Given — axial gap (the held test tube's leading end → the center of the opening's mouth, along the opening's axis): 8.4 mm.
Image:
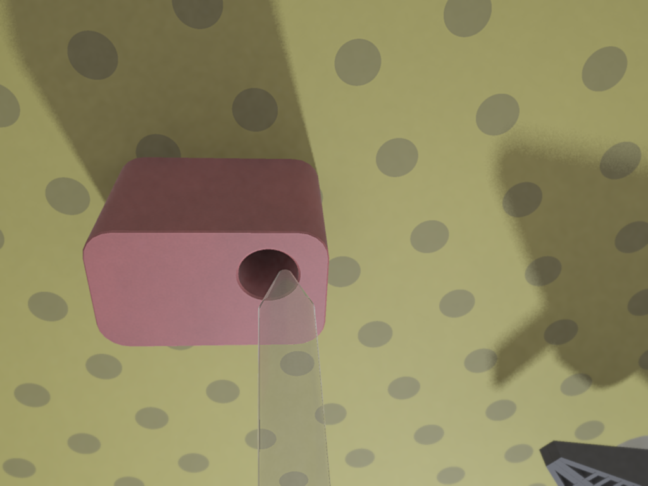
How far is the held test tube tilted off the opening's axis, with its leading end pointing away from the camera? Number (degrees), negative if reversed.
-10

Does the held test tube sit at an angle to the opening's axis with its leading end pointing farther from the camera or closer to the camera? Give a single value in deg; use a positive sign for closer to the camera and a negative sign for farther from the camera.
10
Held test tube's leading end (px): (284,274)
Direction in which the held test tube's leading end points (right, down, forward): [-0.08, -0.67, 0.73]
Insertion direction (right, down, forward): [-0.07, -0.54, 0.84]

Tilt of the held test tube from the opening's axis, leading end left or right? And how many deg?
Left, 1°

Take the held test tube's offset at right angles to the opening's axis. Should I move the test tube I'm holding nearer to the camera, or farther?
I should move it farther.

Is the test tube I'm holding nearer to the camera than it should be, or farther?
It's nearer than it should be.
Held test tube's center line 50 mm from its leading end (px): (291,424)
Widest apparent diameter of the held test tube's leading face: 13 px
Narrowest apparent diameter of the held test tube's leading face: 9 px
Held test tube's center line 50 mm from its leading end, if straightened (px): (287,402)
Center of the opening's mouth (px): (268,275)
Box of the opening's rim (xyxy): [238, 250, 298, 298]
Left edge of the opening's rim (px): (237,275)
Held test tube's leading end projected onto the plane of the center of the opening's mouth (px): (284,258)
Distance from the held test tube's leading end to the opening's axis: 8 mm
